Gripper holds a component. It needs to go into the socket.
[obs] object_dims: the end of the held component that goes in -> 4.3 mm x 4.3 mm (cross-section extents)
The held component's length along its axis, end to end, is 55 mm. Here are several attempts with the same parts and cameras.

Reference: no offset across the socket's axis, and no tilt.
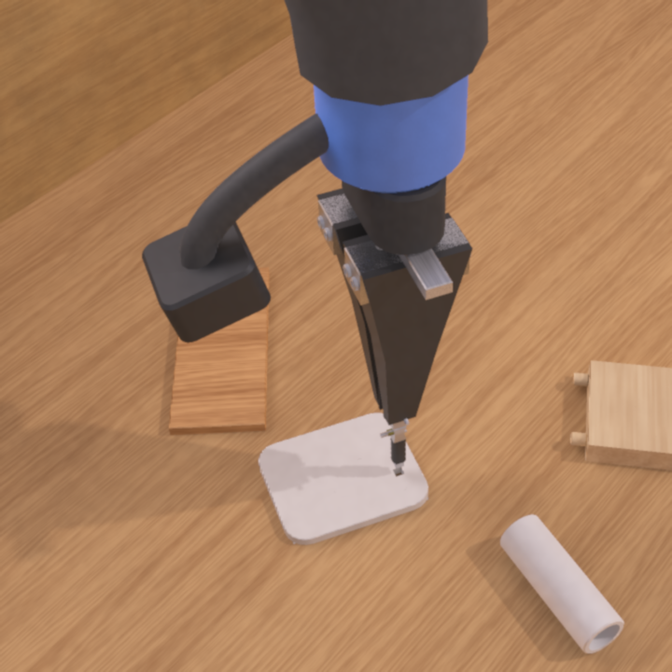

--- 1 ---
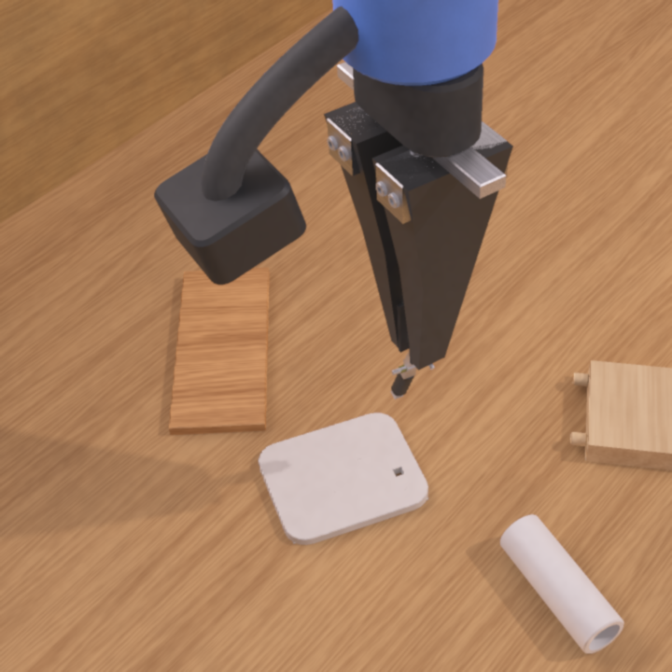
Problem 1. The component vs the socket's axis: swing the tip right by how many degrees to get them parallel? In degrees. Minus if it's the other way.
13

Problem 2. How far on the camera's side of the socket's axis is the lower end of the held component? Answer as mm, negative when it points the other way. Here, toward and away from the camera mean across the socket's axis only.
-3.9
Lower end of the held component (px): x=396, y=394

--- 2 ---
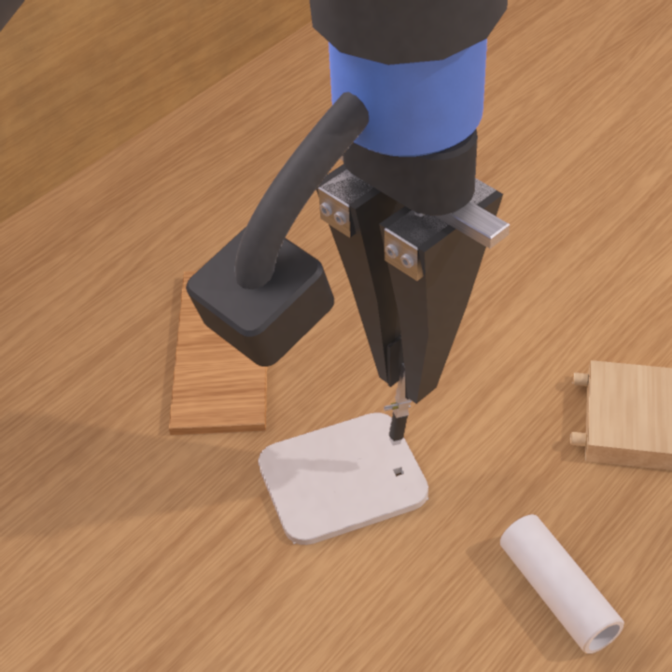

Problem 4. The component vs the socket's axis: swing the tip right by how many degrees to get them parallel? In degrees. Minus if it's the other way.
8

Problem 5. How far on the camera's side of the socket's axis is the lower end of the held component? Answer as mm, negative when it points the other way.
-2.7
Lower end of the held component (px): x=394, y=441

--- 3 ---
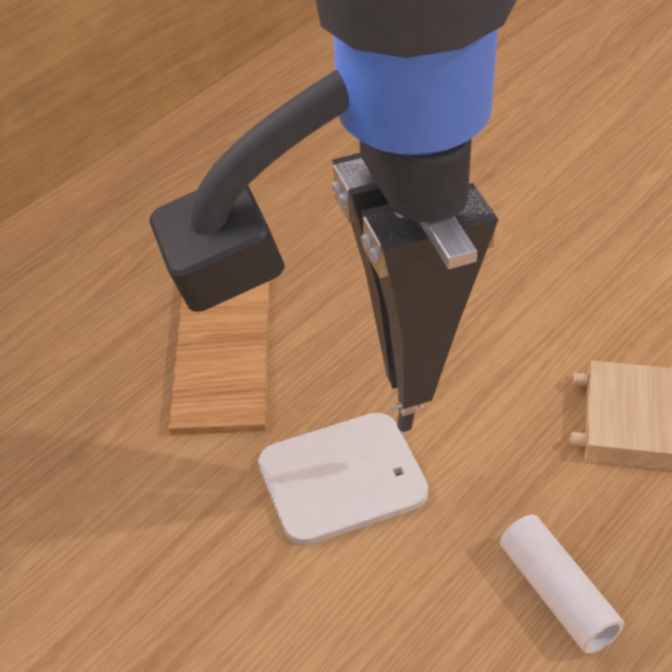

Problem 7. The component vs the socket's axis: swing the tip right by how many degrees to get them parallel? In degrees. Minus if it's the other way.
5

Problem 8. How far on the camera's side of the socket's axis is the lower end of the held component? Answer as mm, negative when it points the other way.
-2.9
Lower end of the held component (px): x=403, y=429

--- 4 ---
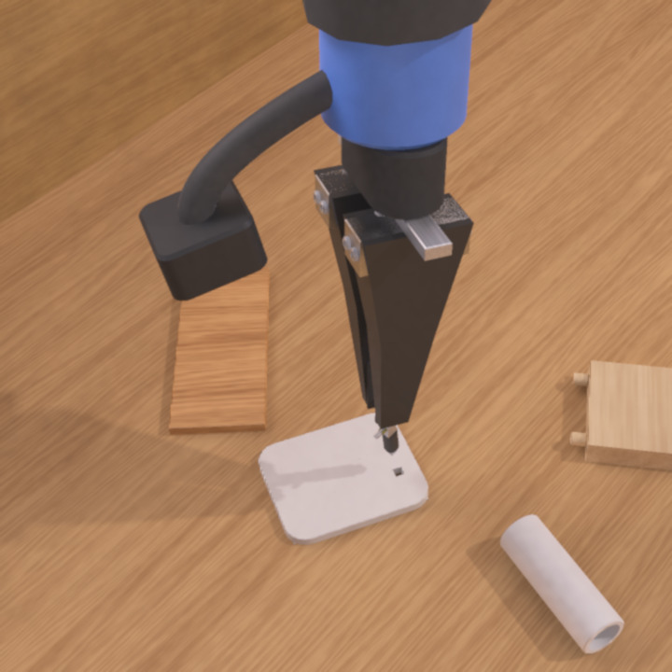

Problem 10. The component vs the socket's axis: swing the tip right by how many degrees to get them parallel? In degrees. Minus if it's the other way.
-3

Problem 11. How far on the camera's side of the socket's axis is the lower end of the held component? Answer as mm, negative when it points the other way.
-1.7
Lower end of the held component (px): x=391, y=450

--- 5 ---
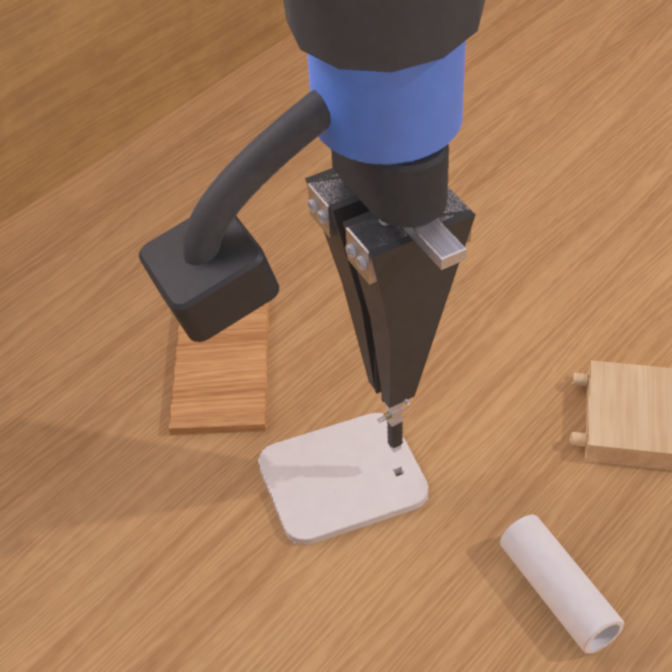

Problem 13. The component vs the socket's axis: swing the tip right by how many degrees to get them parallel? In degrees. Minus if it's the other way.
0

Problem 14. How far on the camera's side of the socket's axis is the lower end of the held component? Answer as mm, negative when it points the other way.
0.1
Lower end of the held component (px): x=395, y=448

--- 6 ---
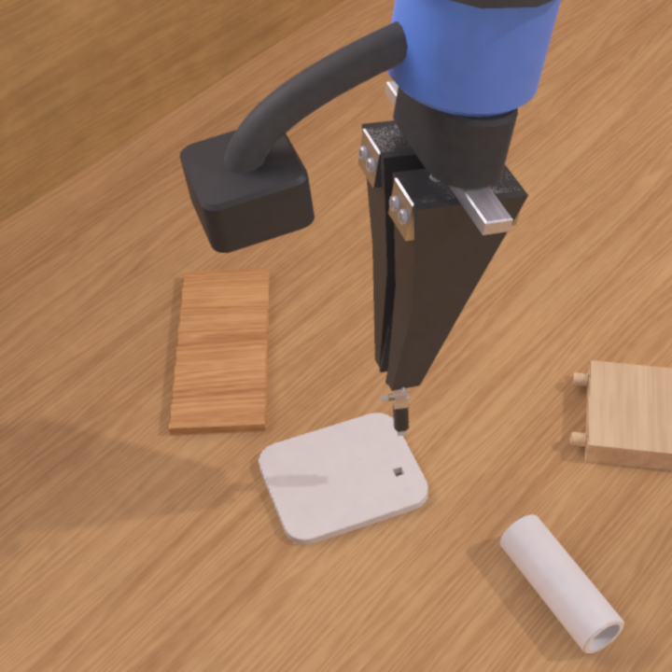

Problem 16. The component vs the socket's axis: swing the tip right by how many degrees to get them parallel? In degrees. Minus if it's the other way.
-1

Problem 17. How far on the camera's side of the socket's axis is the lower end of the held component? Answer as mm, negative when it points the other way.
5.4
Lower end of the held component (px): x=401, y=432

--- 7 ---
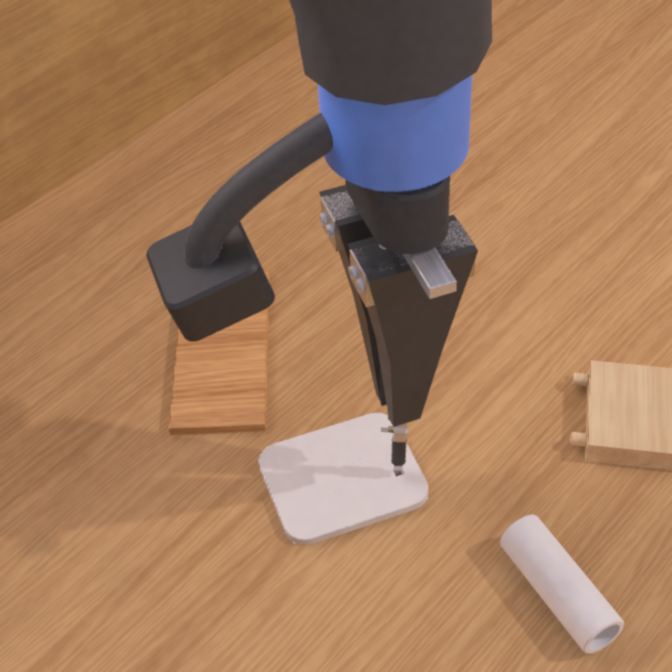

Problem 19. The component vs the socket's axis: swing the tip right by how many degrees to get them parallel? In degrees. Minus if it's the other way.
2

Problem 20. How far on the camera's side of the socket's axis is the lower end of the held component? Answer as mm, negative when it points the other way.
1.5
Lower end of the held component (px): x=398, y=467
